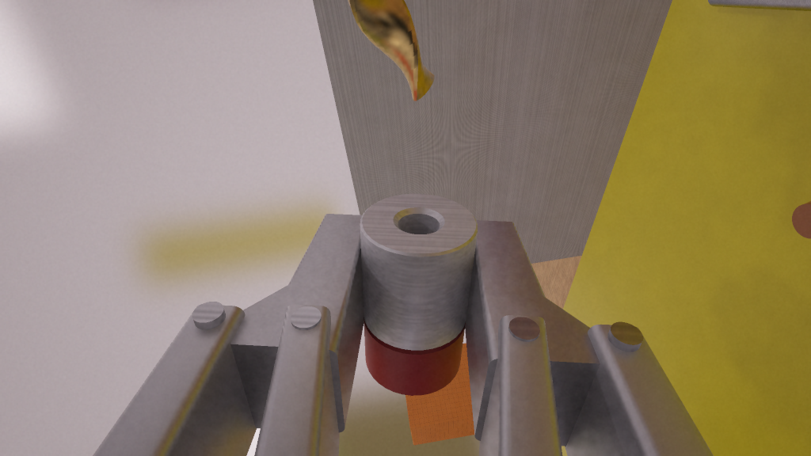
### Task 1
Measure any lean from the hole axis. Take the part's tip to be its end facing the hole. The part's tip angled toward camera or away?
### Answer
away

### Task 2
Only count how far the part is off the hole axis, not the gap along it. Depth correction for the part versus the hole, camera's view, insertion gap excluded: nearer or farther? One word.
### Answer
nearer

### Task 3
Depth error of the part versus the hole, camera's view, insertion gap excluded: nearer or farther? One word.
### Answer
farther

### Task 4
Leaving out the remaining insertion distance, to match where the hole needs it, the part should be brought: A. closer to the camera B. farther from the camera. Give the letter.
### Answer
A

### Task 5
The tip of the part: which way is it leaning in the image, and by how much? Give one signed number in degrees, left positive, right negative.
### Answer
-31°
